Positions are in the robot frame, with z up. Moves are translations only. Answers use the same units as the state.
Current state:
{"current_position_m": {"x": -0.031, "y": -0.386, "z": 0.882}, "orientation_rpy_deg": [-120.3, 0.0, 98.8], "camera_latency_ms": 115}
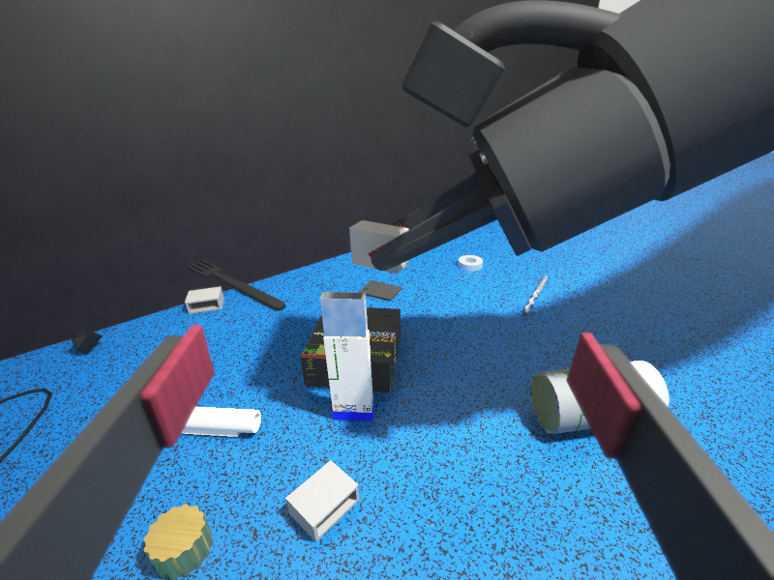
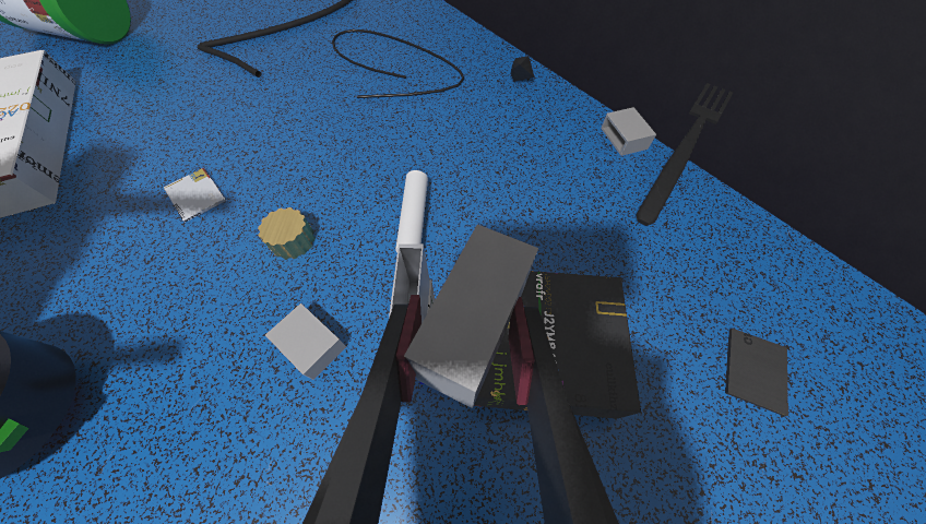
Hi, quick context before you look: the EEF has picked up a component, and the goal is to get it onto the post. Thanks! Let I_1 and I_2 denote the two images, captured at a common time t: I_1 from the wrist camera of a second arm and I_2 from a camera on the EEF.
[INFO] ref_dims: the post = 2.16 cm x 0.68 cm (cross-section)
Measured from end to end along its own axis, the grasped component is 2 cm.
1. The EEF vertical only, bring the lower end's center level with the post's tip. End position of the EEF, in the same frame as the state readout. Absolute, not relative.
{"x": -0.031, "y": -0.386, "z": 0.873}

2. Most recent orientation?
[-120.3, 0.0, 98.8]
